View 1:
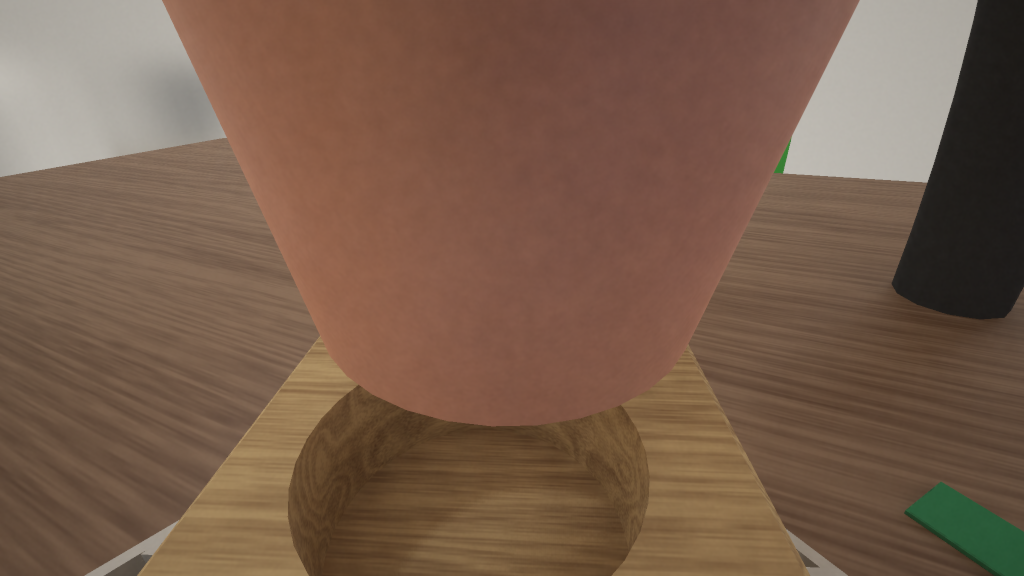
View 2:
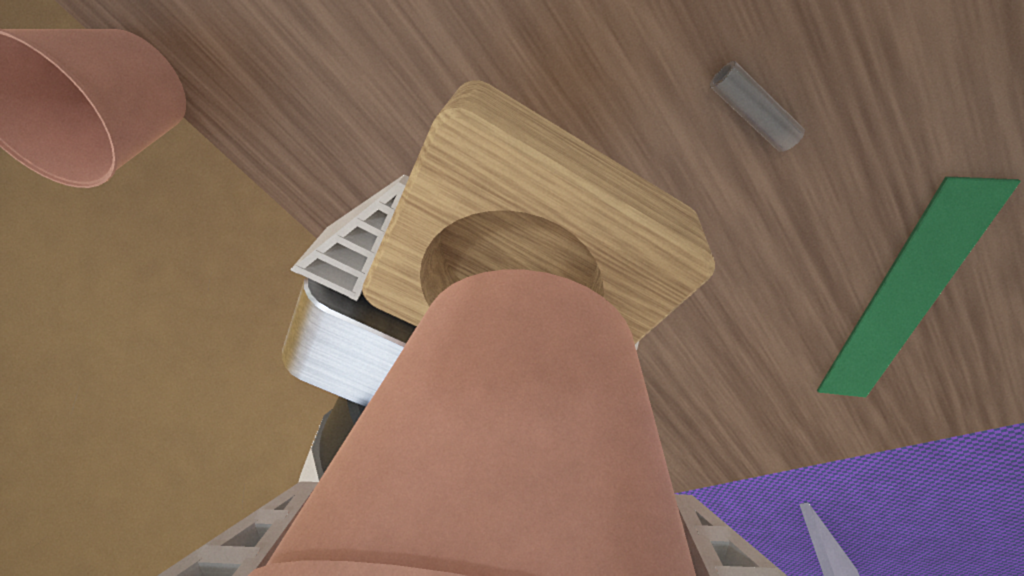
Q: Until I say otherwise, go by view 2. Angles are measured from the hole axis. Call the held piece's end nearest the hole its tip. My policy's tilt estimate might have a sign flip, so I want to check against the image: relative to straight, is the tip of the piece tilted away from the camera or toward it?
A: The tip is tilted toward the camera.
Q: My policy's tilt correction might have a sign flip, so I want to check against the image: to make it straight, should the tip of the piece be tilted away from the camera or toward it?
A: The tip should be tilted away from the camera.
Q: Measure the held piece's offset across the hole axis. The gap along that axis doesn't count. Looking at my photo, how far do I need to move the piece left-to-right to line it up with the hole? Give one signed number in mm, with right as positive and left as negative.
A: -7.4 mm
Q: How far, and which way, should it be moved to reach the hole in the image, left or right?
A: 7.4 mm left
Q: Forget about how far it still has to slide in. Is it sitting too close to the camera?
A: Yes
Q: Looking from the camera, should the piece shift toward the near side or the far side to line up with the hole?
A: Far side
